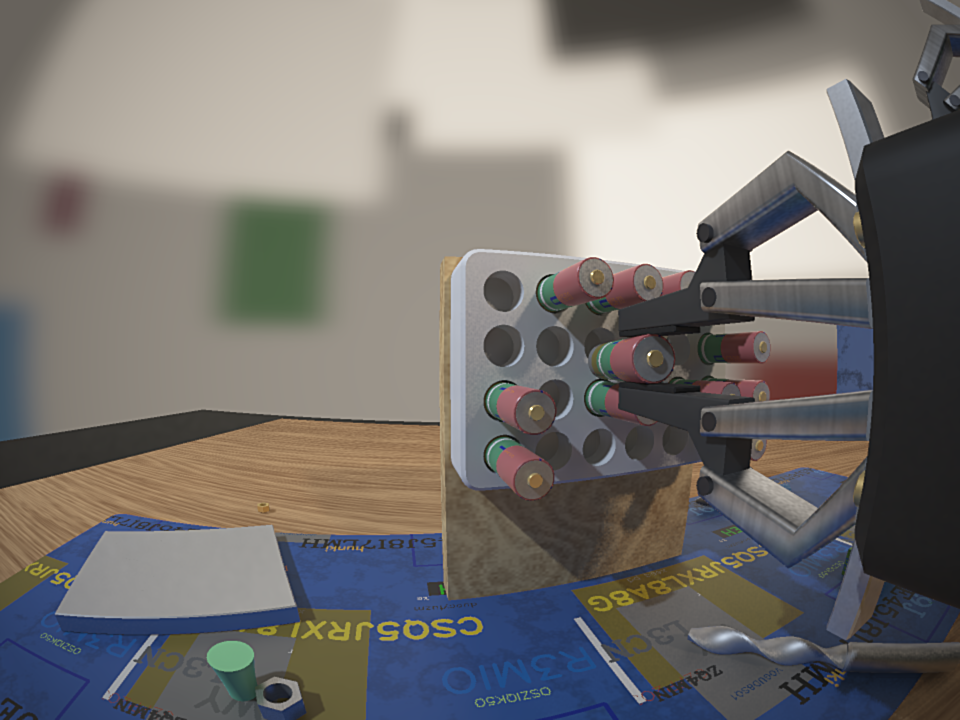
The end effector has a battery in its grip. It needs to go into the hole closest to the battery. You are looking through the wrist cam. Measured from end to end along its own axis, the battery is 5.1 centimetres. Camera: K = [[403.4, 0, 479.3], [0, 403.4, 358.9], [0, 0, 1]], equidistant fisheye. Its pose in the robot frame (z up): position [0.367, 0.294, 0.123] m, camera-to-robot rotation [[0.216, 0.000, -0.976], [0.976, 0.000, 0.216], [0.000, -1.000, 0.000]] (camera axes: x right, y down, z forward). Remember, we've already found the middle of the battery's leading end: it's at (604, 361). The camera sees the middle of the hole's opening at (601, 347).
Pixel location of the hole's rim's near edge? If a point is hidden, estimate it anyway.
(584, 347)

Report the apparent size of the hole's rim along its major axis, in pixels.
39 px

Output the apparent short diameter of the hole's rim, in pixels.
33 px

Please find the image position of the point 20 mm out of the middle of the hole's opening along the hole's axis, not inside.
(626, 345)

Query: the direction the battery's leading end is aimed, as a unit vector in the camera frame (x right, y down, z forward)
[0.02, 0.02, 1.00]

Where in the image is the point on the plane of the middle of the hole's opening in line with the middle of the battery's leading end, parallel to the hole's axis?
(593, 361)

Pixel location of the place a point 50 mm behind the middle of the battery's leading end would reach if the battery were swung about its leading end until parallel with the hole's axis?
(686, 362)

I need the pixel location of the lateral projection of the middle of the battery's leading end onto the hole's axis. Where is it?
(612, 346)

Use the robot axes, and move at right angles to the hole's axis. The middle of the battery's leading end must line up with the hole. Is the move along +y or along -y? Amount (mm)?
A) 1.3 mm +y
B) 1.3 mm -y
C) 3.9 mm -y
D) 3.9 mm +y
D

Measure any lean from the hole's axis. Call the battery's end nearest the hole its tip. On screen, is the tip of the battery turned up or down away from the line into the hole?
down

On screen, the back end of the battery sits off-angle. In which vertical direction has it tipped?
Up

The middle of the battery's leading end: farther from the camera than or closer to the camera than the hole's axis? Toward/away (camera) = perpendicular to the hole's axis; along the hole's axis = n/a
closer

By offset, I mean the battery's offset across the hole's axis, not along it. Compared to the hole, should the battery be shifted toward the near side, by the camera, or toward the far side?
Toward the far side, 4.0 mm.

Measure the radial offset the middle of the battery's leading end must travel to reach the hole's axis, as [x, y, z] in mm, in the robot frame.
[0.0, 3.9, 6.1]

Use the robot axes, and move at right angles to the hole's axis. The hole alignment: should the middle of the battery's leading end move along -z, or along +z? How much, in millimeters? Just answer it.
+z, 6.1 mm

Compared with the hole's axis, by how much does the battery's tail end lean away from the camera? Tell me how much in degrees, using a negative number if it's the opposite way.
-13

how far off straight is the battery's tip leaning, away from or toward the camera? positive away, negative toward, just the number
+13°
